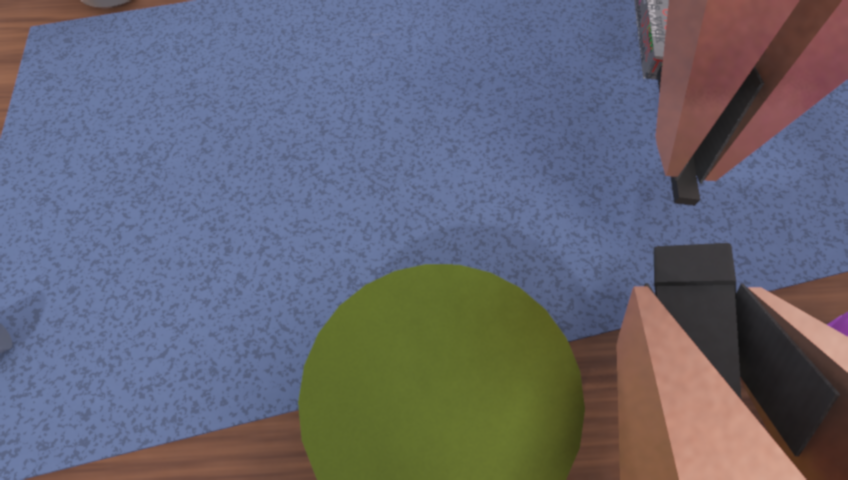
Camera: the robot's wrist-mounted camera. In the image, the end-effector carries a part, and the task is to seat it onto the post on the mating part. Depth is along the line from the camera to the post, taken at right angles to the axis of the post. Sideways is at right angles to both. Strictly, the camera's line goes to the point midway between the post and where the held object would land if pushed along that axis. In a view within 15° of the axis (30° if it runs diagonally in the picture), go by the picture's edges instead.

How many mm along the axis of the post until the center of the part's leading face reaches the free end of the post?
19.8 mm

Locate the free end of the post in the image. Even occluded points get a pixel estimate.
(687, 201)

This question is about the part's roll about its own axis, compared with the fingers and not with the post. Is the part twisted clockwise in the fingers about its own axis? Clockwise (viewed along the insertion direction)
no

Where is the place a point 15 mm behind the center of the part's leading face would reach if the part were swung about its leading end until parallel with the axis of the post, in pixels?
(700, 320)

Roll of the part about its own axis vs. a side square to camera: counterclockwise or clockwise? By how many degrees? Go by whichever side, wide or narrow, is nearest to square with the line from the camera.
0 degrees

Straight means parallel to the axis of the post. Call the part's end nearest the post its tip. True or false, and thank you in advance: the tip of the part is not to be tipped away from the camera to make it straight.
True

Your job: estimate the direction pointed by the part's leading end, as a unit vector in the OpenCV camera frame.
[0.26, -0.75, 0.61]

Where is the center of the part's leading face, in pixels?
(692, 262)

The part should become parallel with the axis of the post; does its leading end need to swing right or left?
left

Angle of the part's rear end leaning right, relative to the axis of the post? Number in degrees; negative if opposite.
-3

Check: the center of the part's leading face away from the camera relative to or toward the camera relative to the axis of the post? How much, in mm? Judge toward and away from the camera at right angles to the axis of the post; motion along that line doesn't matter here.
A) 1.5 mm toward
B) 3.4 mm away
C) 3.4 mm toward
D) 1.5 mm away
C

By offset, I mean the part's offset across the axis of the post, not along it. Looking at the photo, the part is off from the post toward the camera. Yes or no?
Yes

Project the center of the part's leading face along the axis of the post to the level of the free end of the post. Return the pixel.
(682, 194)

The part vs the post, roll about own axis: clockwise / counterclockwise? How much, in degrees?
27 degrees counterclockwise

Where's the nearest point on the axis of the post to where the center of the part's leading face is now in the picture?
(697, 268)
